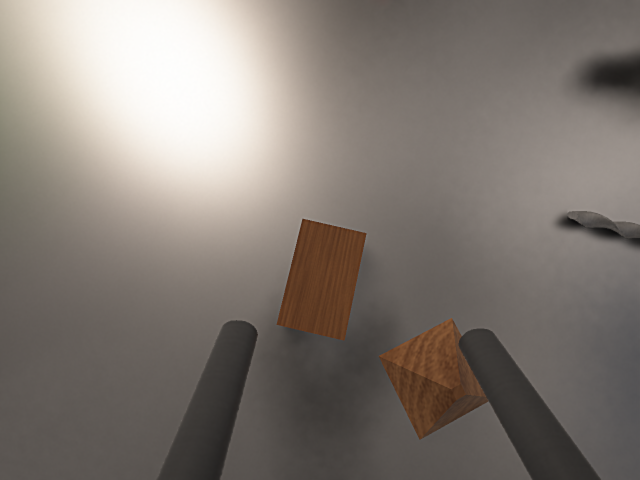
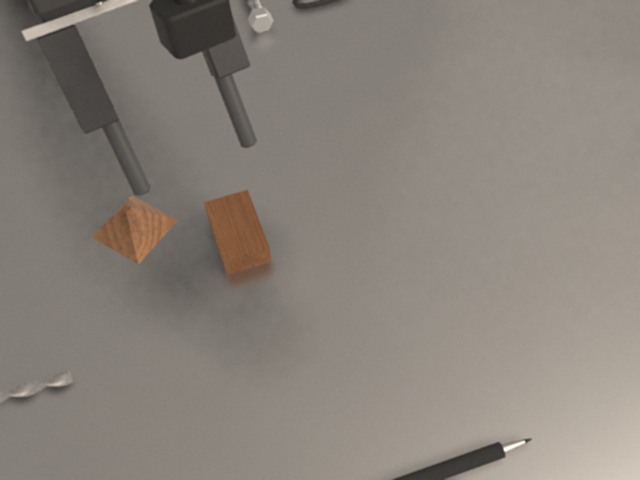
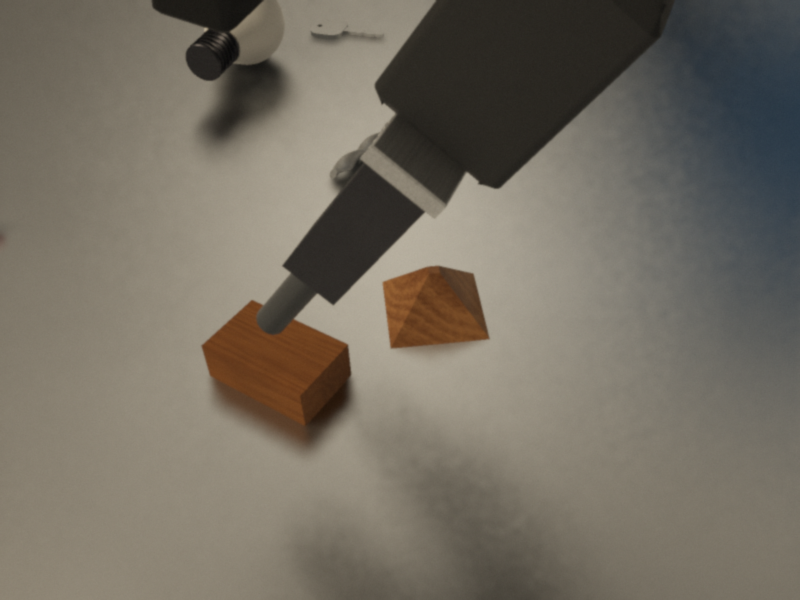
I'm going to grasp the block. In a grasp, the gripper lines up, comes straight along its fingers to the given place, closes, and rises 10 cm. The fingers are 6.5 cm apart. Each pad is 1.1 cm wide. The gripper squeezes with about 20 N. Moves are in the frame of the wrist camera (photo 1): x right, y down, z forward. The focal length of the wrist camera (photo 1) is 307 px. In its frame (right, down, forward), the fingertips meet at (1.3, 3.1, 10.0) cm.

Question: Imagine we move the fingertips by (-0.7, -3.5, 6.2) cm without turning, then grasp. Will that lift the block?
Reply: Yes.

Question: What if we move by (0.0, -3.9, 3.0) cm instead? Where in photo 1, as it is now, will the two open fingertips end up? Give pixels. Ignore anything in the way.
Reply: (272, 216) and (425, 222)

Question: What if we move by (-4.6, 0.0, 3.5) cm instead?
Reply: (169, 307) and (317, 312)

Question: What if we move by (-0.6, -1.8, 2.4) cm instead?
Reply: (255, 269) and (415, 275)

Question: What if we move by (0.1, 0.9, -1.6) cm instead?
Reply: (249, 379) and (484, 386)

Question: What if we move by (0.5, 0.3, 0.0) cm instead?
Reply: (274, 340) and (472, 347)

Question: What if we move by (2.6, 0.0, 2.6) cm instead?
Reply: (335, 312) and (492, 317)

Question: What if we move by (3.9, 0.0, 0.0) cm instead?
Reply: (379, 330) and (574, 336)
